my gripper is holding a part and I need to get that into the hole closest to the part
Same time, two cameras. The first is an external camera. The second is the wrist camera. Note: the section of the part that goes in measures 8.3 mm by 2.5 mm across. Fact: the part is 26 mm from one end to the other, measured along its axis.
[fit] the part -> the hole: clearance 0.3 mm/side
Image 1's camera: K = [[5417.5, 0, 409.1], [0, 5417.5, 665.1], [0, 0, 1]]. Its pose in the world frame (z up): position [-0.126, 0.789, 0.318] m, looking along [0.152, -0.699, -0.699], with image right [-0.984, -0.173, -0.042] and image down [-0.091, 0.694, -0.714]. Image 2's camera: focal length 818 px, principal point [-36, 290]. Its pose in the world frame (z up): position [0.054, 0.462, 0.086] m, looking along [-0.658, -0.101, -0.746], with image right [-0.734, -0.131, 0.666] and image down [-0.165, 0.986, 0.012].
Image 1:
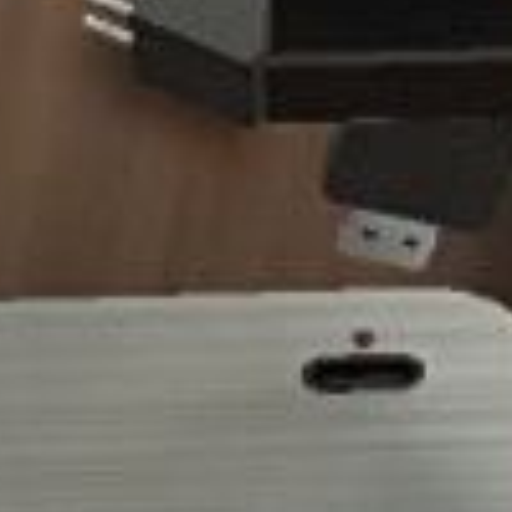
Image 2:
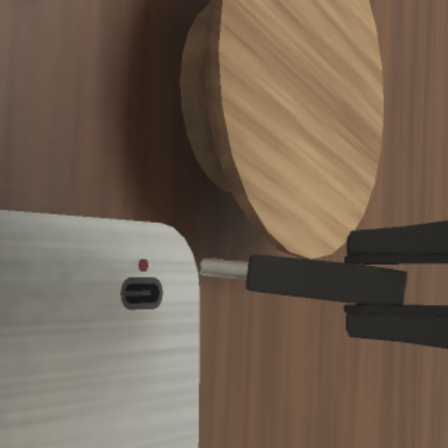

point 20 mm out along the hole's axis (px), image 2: [264, 295]
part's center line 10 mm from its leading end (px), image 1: [412, 174]
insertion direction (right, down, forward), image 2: [-0.67, -0.01, 0.75]

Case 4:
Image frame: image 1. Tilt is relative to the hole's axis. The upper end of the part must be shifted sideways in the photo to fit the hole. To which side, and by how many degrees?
Left, 19°

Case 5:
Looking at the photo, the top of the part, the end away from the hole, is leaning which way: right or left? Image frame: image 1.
right
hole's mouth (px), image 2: [142, 293]
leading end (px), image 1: [379, 253]
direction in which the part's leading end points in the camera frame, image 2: [-0.87, -0.12, 0.48]

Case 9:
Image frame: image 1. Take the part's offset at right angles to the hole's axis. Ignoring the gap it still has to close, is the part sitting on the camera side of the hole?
No

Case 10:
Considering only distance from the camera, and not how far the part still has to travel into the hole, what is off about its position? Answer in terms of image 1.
It is too far from the camera
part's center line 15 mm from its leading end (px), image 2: [316, 278]
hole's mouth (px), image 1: [363, 373]

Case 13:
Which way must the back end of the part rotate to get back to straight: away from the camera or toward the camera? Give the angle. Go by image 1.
Away from the camera, 8°
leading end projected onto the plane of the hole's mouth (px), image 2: [149, 267]
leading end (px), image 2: [206, 266]
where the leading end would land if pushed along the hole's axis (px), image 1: [384, 341]
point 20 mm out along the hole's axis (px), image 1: [351, 193]

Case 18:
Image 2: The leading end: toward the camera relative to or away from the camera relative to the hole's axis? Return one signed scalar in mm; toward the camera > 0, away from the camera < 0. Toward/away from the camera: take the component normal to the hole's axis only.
-1.8

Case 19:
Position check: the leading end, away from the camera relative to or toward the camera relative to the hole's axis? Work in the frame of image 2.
away
